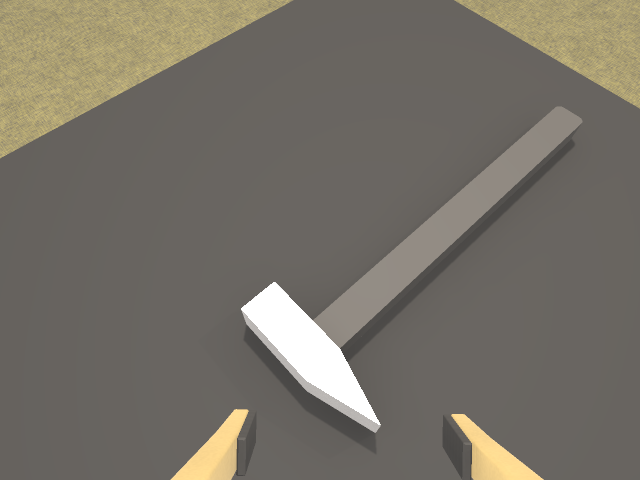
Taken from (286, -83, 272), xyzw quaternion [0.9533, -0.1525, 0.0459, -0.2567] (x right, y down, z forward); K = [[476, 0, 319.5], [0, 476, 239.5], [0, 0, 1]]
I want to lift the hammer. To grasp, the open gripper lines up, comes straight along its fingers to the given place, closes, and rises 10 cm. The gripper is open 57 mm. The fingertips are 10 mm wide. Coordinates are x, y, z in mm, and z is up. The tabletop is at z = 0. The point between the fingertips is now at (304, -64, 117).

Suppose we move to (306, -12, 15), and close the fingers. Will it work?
Yes.

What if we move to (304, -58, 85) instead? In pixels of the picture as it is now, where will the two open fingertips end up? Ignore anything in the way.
(261, 425) and (415, 428)

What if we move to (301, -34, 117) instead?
(225, 339) and (395, 343)

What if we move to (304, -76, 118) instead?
(266, 466) and (460, 470)

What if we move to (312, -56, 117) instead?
(276, 390) and (456, 394)

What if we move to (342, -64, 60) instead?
(358, 418) and (493, 421)

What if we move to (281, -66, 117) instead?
(184, 459) and (376, 463)

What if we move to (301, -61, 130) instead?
(238, 410) and (438, 415)
